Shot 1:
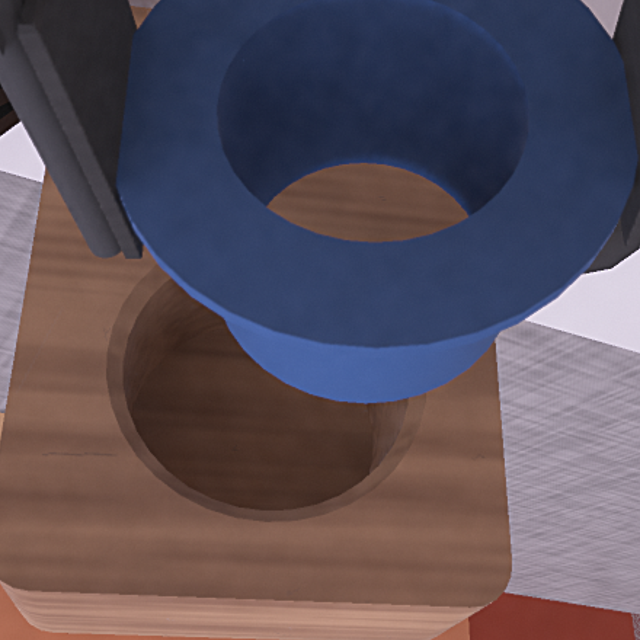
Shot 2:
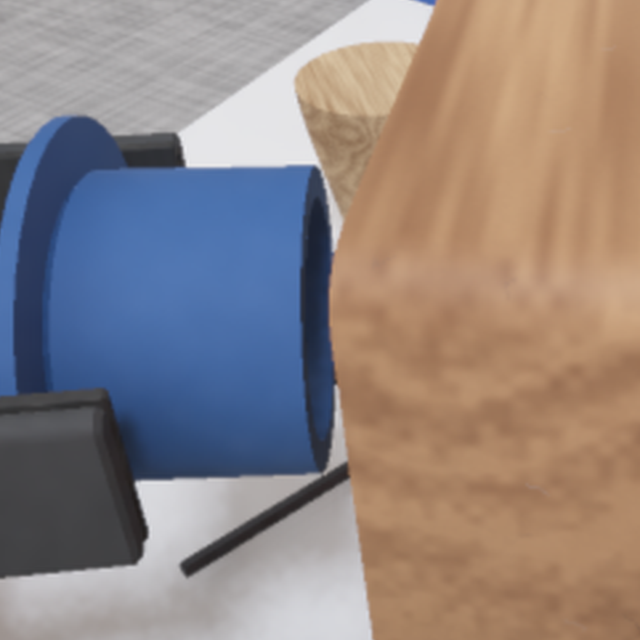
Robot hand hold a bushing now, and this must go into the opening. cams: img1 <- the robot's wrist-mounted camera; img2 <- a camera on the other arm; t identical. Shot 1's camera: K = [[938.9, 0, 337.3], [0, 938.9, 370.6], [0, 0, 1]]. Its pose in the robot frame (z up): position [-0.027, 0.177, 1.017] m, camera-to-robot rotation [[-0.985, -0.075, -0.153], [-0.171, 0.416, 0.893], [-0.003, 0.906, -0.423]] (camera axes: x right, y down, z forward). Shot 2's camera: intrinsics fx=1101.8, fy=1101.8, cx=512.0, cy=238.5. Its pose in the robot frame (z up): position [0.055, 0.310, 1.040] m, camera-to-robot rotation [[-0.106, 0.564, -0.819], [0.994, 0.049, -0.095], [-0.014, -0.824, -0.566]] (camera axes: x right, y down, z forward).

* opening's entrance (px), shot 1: (271, 365)
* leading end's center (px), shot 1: (364, 262)
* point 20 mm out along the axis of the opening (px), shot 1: (290, 291)
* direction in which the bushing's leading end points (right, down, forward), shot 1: [0.00, 0.40, 0.92]
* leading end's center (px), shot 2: (321, 317)
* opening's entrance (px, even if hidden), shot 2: (427, 325)
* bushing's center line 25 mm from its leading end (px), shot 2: (112, 324)
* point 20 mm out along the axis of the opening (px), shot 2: (249, 314)
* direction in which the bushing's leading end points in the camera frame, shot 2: [1.00, -0.03, 0.06]
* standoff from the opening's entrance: 15 mm
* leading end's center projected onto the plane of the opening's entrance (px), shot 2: (444, 324)
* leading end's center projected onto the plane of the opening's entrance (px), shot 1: (342, 319)

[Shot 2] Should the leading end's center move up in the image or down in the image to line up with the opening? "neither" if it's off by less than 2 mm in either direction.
neither

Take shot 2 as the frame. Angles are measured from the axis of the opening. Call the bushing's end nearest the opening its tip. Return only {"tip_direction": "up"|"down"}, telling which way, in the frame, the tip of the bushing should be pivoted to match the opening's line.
{"tip_direction": "down"}

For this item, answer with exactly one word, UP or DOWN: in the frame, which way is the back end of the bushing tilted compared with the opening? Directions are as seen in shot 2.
DOWN

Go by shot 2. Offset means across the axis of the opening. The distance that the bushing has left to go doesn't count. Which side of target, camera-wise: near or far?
Far.

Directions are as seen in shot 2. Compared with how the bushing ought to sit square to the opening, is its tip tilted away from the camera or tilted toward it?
Away from the camera

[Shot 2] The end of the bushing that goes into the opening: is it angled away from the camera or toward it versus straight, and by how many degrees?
Away from the camera, 8°

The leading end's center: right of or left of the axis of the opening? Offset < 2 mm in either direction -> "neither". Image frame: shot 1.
right
